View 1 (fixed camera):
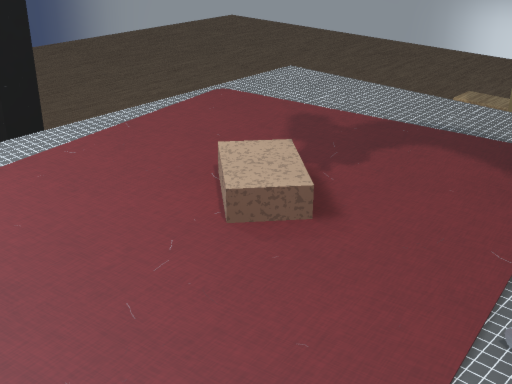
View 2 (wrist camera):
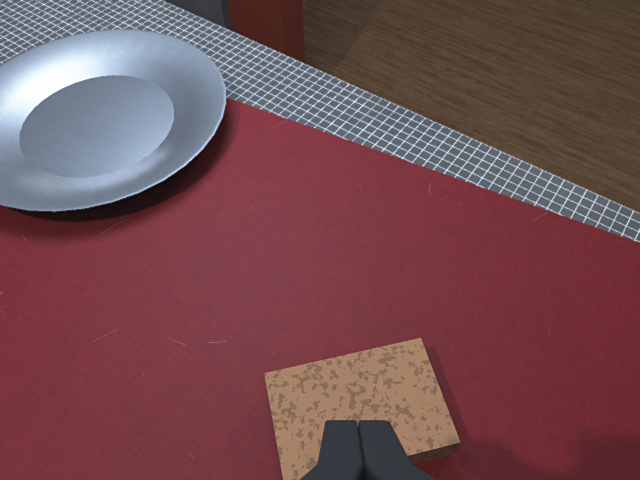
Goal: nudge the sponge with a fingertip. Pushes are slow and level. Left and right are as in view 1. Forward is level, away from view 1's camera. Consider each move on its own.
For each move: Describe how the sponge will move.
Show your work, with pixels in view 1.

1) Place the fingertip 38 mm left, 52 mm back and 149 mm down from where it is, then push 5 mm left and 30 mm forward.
Center of mass: (261, 177)
Path: (279, 222) to (271, 204)
Looking along the push, its line passes 1 mm right of the center of mass.
That leaves almost no lever to turn it.
Answer: It slides along with almost no turn.

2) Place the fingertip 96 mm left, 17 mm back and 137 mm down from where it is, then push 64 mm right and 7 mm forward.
Center of mass: (261, 177)
Path: (200, 186) to (285, 182)
Looking along the push, its line passes 27 mm right of the center of mass.
Pushing on the right turns it counterclockwise.
Answer: It slides, and turns counterclockwise by about 45° (seen from above).

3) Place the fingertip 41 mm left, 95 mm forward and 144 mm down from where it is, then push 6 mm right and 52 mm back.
Center of mass: (261, 177)
Path: (270, 143) to (279, 164)
Looking along the push, its line passes 18 mm left of the center of mass.
Pushing on the left turns it clockwise.
Answer: It slides, and turns clockwise by about 20° (seen from above).

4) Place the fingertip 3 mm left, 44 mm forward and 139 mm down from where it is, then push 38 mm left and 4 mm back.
Center of mass: (261, 177)
Path: (318, 158) to (273, 160)
Looking along the push, its line passes 23 mm right of the center of mass.
Pushing on the right turns it counterclockwise.
Answer: It slides, and turns counterclockwise by about 15° (seen from above).

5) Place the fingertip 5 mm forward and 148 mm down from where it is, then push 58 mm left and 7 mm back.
Center of mass: (261, 177)
Path: (325, 188) to (250, 191)
Looking along the push, its line passes 16 mm left of the center of mass.
Pushing on the left turns it clockwise.
Answer: It slides, and turns clockwise by about 35° (seen from above).

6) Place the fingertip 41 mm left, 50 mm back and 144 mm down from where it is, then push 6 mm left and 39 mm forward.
Center of mass: (261, 177)
Path: (275, 215) to (266, 191)
Looking along the push, its line passes 1 mm left of the center of mass.
That leaves almost no lever to turn it.
Answer: It slides along with almost no turn.
